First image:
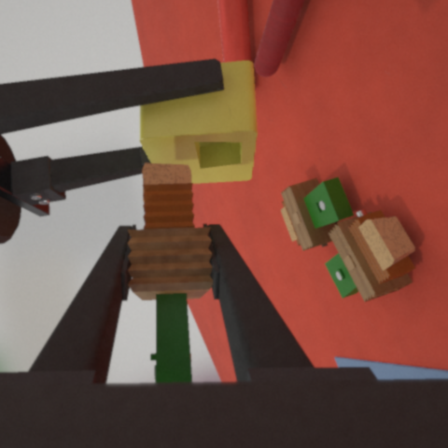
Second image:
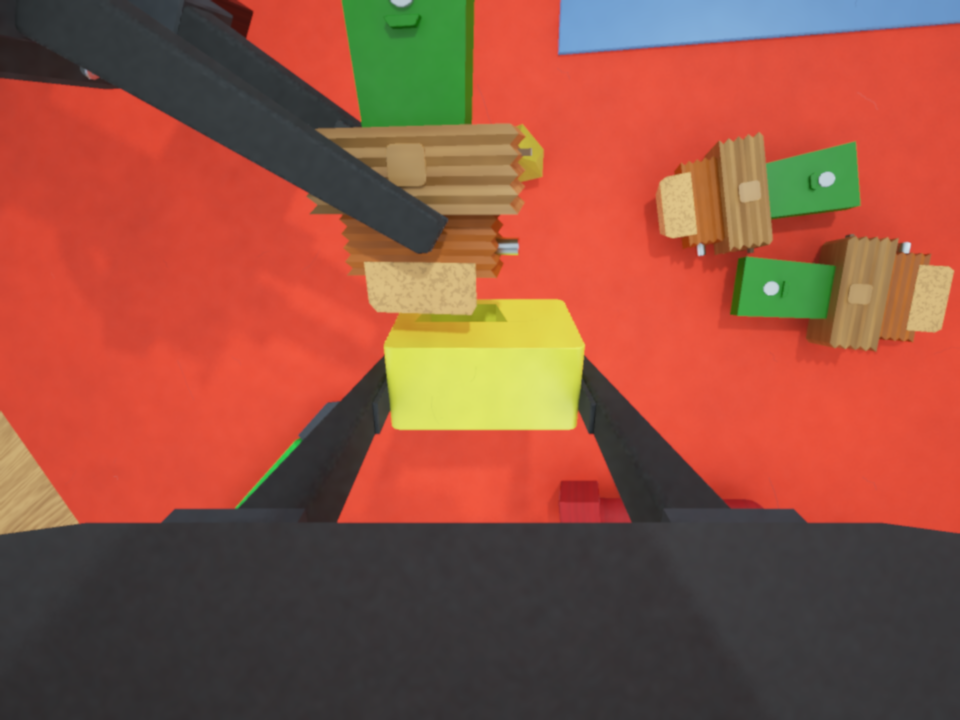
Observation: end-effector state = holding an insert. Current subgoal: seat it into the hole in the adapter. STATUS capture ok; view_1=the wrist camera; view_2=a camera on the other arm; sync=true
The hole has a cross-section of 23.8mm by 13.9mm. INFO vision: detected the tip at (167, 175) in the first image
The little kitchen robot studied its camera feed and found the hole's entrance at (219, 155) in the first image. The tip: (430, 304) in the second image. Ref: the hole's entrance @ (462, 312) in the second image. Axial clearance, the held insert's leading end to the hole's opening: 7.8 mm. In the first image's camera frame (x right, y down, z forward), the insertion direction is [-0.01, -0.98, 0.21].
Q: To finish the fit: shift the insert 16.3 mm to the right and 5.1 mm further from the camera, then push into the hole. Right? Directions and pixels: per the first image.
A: No. Turn the insert 8 degrees anticlockwise, as seen from its tail end. Then make that move, and push it straight in.
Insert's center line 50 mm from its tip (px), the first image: (172, 346)
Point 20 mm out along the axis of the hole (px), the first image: (221, 216)
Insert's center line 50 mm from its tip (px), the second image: (412, 45)
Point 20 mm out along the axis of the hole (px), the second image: (460, 236)
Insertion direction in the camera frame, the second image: [0.00, 0.91, 0.42]
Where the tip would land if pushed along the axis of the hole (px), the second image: (432, 336)
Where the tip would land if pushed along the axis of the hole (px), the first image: (166, 150)
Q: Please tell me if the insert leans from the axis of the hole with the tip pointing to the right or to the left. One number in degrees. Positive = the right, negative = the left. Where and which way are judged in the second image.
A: 1
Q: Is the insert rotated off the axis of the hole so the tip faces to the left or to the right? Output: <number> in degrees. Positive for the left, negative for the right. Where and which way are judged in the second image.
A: -1
